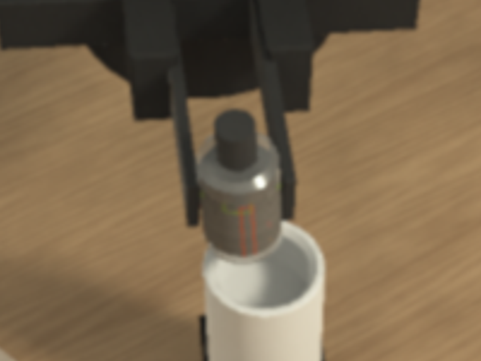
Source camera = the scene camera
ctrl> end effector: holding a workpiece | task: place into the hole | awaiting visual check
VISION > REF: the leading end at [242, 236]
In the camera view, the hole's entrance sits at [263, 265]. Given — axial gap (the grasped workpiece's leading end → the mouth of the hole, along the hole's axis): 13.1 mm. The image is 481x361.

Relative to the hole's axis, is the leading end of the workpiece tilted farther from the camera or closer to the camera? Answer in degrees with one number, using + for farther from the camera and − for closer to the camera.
0
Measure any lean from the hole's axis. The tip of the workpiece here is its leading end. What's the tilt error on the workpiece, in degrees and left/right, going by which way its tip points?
2° right
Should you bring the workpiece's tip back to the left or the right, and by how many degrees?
The left, 2°
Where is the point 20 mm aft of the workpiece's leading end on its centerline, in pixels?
[239, 191]
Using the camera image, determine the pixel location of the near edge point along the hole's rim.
[264, 304]
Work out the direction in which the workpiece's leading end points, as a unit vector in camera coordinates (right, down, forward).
[-0.03, 0.44, 0.90]
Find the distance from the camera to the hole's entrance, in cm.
52.0 cm
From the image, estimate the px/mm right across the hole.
3.4
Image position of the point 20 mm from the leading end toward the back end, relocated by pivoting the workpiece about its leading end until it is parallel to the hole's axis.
[241, 190]
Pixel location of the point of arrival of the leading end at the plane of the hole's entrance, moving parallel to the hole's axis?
[243, 264]
